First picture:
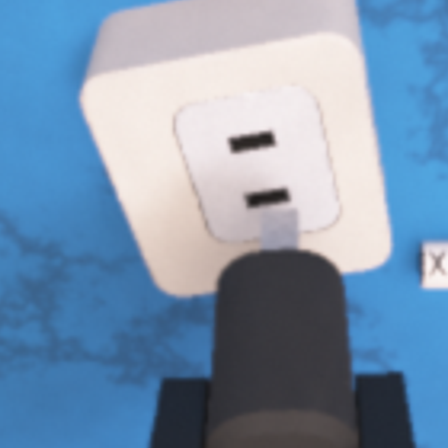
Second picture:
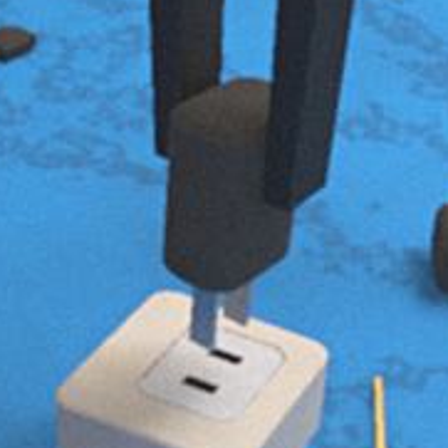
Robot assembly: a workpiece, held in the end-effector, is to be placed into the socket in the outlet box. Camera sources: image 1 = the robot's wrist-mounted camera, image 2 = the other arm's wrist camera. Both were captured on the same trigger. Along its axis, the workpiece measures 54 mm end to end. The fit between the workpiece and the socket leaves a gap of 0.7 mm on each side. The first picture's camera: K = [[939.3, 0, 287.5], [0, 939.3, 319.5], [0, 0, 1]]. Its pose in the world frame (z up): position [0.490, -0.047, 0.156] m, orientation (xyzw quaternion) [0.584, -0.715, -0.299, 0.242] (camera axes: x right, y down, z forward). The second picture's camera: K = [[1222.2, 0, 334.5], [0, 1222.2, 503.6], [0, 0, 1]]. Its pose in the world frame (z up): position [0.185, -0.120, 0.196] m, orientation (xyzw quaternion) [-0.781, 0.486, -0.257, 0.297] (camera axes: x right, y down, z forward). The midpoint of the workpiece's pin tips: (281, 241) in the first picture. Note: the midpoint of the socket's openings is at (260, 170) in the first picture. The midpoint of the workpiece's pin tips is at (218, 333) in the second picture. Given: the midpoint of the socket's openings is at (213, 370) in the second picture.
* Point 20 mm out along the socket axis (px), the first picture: (257, 242)
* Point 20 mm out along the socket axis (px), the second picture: (217, 299)
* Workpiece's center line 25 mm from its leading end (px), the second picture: (228, 235)
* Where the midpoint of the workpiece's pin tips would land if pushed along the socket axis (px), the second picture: (215, 385)
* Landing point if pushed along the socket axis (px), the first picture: (282, 188)
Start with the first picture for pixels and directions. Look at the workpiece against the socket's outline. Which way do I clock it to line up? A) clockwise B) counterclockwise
B
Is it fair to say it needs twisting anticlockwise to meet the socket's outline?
Yes
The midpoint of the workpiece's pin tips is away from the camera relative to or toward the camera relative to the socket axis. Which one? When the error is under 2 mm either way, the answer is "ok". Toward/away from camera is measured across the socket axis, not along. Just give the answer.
Away
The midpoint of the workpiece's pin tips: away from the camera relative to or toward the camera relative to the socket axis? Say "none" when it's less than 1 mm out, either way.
Away
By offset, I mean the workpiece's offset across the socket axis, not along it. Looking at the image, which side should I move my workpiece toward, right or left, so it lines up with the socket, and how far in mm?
Left, 4.2 mm
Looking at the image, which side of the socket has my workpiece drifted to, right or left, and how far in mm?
Right, 4.2 mm
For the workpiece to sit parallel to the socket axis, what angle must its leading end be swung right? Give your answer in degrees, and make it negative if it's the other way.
1
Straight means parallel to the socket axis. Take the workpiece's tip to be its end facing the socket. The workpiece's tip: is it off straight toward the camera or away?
Away, by 2°.
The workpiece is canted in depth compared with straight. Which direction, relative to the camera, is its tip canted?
Away from the camera
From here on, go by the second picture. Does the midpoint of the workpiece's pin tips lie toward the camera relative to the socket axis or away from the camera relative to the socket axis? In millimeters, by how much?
5.7 mm toward
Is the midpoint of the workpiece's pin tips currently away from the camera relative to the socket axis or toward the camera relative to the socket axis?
Toward
